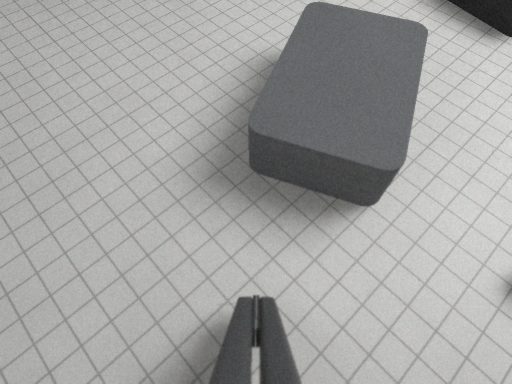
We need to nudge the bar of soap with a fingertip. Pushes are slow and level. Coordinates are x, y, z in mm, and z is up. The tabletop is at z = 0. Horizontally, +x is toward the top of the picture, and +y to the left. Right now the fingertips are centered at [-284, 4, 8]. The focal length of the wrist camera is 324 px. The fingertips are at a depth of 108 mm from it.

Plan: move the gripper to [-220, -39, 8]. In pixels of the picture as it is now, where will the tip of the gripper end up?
[355, 150]

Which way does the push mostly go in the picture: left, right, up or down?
up

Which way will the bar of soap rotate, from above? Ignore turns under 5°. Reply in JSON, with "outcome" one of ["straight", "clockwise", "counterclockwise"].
{"outcome": "counterclockwise"}
